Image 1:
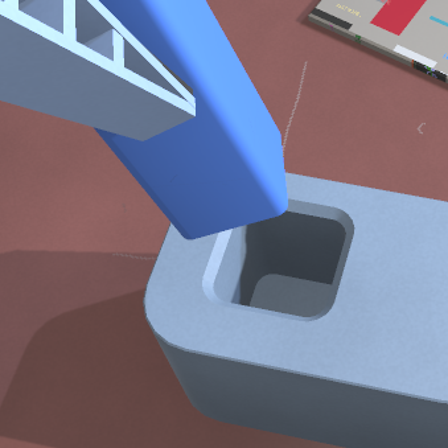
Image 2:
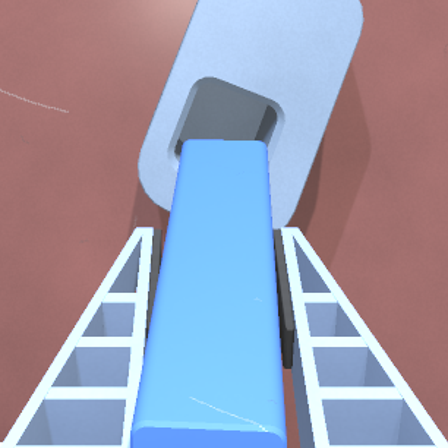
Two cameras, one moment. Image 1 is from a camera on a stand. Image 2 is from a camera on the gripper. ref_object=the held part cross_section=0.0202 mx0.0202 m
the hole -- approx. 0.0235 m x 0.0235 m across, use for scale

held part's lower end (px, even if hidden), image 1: (232, 184)
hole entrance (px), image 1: (279, 255)
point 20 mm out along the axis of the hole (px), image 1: (266, 200)
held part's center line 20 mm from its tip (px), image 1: (184, 114)
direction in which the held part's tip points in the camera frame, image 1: [0.24, 0.46, 0.86]
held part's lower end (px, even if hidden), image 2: (224, 179)
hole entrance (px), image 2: (226, 136)
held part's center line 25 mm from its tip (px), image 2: (221, 236)
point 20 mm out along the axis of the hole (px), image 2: (229, 152)
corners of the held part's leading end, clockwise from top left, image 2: (184, 140), (265, 142), (264, 217), (184, 215)
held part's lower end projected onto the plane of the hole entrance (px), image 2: (221, 156)
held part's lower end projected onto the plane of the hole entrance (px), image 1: (252, 253)

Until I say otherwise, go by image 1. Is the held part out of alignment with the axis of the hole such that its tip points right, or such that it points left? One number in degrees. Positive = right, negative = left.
13

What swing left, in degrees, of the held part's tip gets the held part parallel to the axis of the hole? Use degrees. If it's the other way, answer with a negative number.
13

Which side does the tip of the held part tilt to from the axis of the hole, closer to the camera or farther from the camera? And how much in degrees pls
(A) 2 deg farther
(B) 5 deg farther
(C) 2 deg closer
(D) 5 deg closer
D

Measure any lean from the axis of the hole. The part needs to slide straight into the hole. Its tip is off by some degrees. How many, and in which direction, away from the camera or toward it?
5 degrees, toward the camera.

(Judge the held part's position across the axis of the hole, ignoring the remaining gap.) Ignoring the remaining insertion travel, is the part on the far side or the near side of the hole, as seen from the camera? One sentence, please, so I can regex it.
It is on the far side.

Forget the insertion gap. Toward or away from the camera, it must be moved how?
Toward the camera

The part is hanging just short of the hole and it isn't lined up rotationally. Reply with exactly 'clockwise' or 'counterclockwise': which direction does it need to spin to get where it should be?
clockwise

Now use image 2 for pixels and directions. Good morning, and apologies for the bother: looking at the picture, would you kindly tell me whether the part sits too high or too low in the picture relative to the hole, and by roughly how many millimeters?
Too low, by 5.5 mm

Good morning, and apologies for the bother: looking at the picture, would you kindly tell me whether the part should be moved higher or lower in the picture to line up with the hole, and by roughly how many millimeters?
Higher, by 5.5 mm

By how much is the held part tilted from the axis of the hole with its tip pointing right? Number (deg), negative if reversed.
4

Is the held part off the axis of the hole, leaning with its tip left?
no
